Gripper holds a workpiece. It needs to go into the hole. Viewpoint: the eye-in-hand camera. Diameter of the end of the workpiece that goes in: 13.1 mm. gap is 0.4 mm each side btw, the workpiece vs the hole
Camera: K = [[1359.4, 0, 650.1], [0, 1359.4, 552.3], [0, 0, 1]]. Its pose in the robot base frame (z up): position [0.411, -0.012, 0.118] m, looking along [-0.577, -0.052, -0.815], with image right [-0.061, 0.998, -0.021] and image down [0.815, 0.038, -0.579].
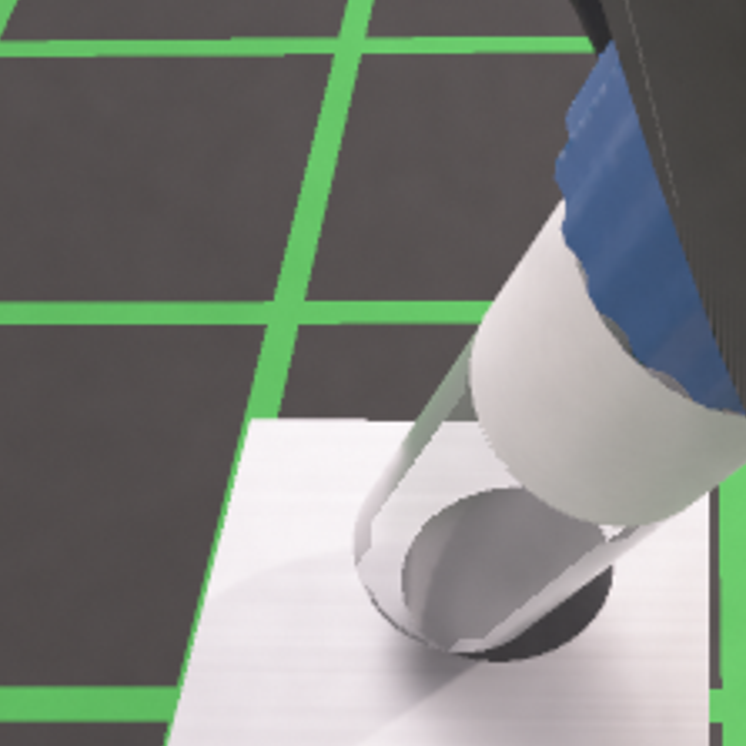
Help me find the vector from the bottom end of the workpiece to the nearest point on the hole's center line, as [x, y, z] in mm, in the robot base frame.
[-1.1, 3.0, 0.0]
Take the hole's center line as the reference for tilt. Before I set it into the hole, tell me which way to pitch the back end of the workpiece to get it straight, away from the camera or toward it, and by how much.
Away from the camera by 22°
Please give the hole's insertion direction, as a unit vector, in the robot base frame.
[0.00, 0.00, -1.00]
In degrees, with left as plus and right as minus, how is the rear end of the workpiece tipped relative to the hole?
-20°
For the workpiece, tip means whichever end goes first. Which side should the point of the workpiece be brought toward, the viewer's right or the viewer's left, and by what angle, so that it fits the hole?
The viewer's right, 20°
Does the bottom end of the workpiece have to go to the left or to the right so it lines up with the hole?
Right
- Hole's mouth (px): (507, 570)
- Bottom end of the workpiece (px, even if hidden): (452, 555)
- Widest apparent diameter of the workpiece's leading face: 187 px
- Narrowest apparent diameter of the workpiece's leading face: 170 px
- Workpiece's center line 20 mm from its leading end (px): (562, 439)
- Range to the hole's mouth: 8.9 cm
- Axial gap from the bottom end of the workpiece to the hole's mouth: 3.1 mm
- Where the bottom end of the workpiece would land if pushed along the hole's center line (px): (459, 582)
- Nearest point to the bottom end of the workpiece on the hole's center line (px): (502, 543)
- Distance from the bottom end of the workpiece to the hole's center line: 3.2 mm
